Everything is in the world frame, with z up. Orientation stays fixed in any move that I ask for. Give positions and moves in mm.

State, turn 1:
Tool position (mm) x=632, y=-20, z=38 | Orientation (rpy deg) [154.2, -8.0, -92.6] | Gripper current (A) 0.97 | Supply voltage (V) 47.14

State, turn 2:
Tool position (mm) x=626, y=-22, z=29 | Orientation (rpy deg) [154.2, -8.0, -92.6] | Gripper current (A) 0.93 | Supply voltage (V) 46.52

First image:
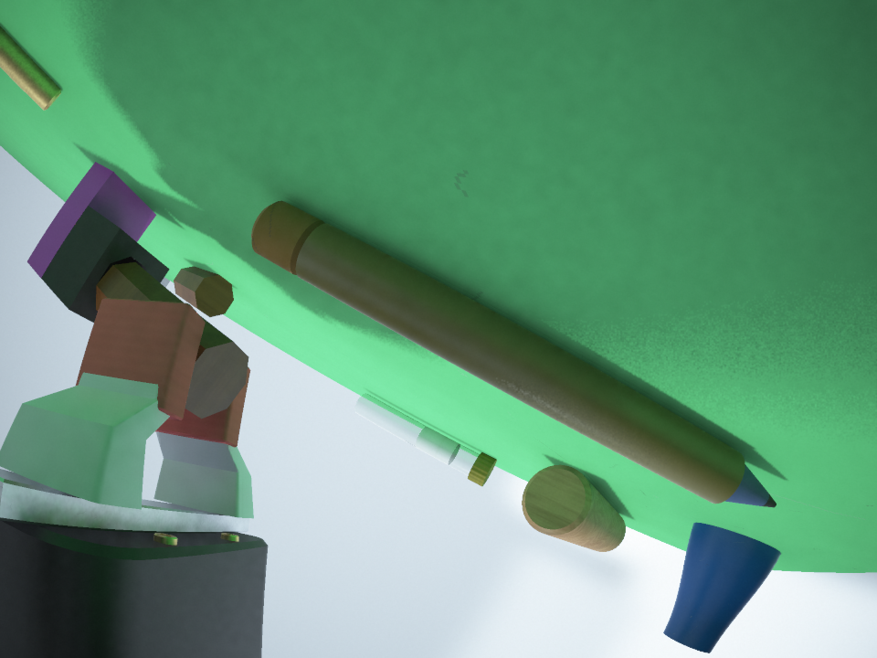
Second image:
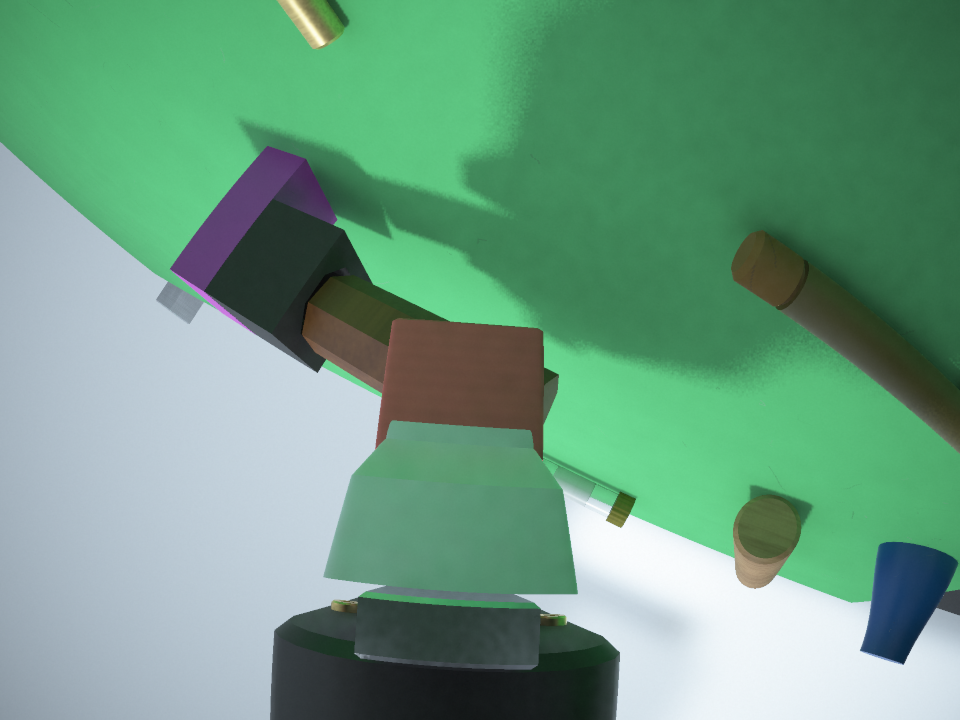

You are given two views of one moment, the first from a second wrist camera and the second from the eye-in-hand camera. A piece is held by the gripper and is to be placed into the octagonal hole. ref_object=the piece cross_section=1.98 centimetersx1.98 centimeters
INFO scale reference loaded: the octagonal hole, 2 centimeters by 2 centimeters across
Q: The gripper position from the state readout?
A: x=626, y=-22, z=29
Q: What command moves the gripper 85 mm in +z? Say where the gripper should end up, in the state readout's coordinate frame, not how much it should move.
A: x=626, y=-22, z=114
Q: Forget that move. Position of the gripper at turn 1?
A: x=632, y=-20, z=38
